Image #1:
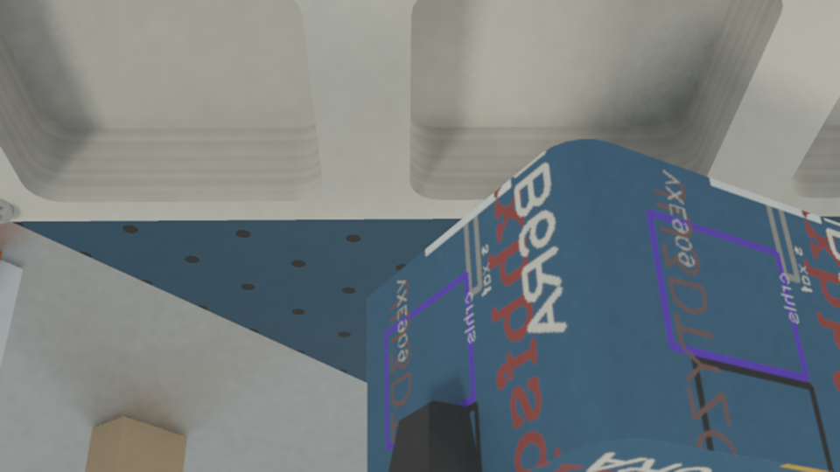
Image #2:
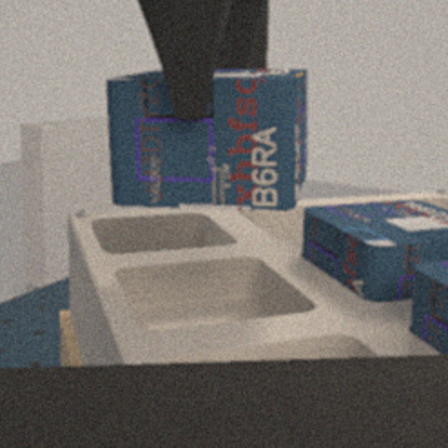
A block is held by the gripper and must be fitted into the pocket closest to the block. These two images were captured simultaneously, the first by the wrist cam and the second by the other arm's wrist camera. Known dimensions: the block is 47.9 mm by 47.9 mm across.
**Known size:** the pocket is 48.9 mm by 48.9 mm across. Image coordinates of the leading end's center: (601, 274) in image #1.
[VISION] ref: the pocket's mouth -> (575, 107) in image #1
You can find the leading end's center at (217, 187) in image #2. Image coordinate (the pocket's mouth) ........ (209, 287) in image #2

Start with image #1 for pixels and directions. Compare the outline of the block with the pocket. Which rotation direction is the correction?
Counterclockwise

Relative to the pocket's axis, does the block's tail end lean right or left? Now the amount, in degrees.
0°

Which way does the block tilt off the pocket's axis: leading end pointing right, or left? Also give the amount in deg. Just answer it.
0°

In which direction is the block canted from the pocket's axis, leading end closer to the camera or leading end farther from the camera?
closer

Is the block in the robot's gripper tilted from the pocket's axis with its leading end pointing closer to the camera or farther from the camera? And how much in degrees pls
3° closer

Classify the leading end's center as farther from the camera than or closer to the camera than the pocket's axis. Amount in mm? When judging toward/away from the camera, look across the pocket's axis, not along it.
1.9 mm closer

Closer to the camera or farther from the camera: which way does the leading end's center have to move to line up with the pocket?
farther
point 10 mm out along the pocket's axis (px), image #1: (582, 161)
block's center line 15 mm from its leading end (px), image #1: (616, 383)
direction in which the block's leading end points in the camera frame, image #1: [-0.03, -0.87, 0.49]
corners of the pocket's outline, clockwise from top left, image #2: (111, 268), (256, 255), (323, 310), (142, 332)
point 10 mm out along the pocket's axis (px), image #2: (209, 254)
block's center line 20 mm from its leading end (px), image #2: (215, 116)
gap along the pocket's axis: 29.7 mm
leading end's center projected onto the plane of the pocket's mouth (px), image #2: (215, 287)
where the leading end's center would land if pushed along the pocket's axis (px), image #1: (578, 98)
